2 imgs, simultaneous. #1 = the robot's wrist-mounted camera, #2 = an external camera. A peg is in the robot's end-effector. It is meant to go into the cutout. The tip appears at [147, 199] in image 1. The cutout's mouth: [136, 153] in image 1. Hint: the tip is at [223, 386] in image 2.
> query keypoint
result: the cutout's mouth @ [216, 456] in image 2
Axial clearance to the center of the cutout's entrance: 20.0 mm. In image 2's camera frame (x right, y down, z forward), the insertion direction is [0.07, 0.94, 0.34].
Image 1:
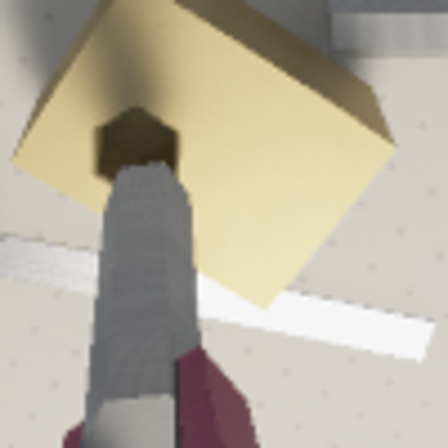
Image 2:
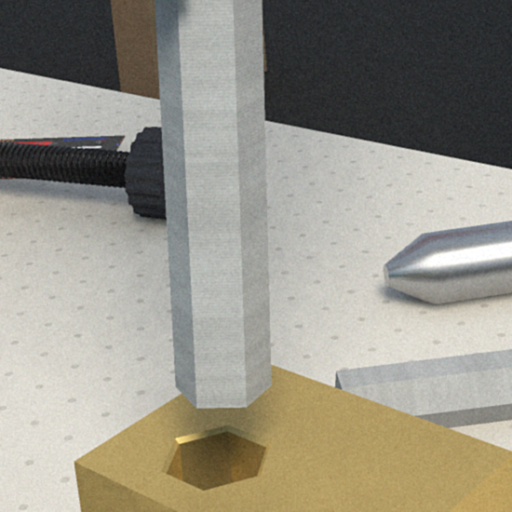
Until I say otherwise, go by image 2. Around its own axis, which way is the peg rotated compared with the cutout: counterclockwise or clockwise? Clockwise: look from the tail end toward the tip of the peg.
Clockwise

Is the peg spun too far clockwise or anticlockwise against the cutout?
clockwise

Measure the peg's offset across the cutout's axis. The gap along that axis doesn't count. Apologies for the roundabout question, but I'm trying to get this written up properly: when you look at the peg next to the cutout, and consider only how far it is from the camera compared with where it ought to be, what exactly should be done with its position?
Move it farther from the camera

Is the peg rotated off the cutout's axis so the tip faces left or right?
Left

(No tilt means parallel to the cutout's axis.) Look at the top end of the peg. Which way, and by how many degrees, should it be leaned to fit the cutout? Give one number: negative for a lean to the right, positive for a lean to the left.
+3°

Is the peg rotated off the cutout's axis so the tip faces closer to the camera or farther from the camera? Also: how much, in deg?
0°
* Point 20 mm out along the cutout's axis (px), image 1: [130, 185]
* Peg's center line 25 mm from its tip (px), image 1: [146, 245]
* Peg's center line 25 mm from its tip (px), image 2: [219, 279]
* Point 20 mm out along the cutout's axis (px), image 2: [208, 377]
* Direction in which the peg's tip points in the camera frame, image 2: [0.02, 0.94, 0.33]
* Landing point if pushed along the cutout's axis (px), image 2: [231, 466]
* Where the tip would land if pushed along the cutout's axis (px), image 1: [151, 167]
